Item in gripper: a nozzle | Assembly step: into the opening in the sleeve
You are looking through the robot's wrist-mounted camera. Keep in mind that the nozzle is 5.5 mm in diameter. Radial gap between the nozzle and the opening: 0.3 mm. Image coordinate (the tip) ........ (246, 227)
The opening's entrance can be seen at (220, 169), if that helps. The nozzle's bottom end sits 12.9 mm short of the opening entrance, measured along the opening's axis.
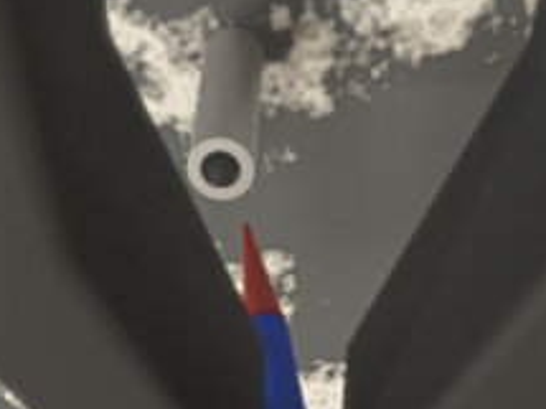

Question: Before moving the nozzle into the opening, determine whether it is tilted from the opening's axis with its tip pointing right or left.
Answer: Left
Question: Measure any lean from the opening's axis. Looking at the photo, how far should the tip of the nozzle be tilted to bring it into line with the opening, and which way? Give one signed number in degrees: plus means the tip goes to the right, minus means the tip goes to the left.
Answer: 7°
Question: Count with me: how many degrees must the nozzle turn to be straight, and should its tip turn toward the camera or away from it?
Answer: 10 degrees, toward the camera.
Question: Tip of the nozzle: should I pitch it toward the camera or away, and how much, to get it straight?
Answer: Toward, 10°
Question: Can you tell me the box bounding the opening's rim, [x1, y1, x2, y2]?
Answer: [199, 150, 241, 188]
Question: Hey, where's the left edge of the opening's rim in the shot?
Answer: (199, 167)
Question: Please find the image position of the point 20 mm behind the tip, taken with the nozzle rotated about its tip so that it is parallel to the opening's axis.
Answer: (237, 324)
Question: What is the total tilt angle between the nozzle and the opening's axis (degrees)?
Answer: 13
